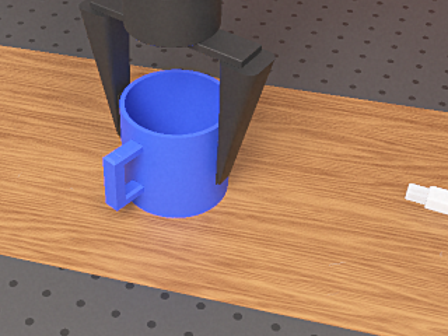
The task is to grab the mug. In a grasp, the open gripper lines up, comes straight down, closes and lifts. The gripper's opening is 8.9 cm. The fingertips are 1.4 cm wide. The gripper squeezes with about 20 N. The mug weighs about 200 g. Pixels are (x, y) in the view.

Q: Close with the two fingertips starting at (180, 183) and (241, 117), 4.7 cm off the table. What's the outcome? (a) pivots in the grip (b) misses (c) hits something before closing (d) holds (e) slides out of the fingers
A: e
